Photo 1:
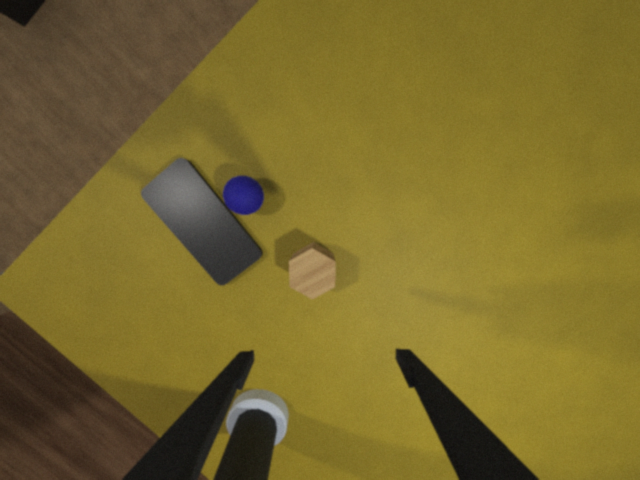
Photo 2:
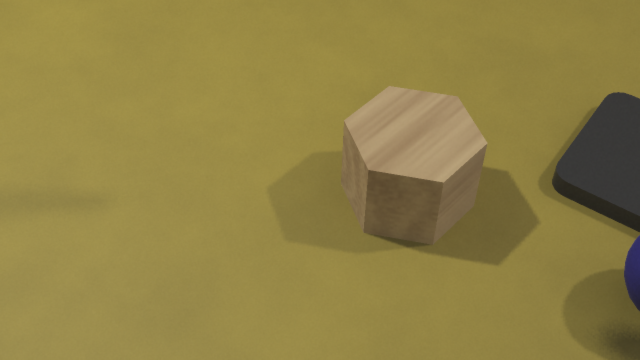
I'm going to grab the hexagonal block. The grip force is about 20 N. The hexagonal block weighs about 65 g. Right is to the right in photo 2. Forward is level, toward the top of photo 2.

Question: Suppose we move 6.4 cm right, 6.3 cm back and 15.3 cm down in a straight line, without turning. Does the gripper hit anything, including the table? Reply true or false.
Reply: true
